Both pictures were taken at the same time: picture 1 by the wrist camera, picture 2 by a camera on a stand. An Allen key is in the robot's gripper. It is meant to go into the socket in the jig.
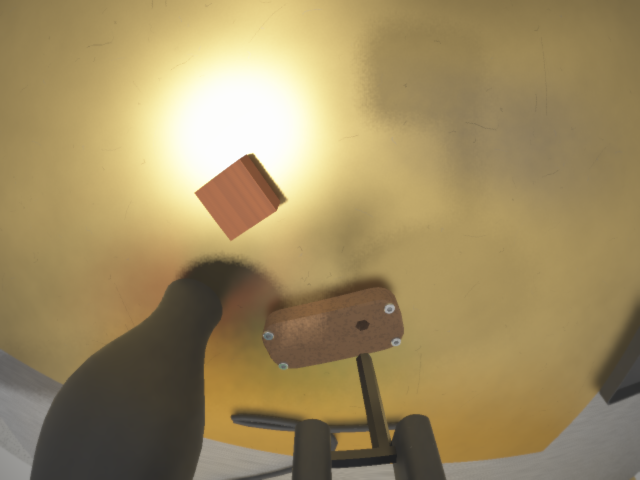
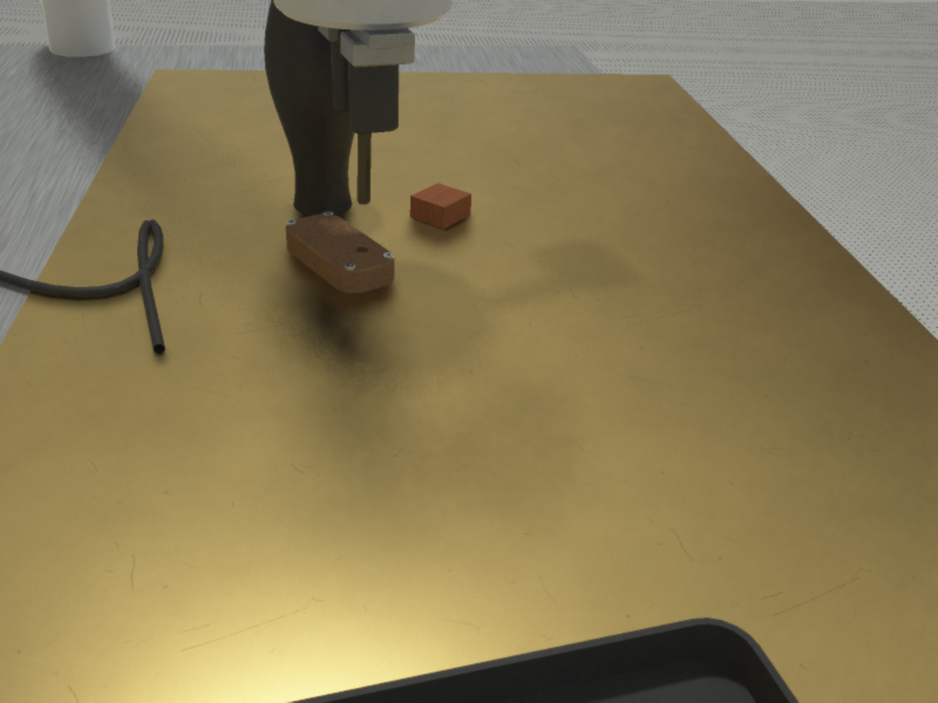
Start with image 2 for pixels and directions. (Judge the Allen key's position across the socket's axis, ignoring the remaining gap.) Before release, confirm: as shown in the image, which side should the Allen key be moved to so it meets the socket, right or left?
Left
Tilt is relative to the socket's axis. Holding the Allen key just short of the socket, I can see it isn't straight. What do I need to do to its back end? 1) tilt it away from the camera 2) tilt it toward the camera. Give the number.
1
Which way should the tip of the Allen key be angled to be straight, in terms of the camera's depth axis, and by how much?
Toward the camera, 2°
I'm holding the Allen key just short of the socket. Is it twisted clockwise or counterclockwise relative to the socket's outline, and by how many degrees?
Clockwise, 16 degrees.
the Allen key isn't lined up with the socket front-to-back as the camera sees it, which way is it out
back, away from the camera
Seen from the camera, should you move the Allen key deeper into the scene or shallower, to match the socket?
Shallower
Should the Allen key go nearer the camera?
Yes
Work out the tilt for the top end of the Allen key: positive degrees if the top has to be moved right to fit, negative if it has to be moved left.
-2°
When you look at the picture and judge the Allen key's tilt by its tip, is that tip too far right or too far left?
The tip is too far left.
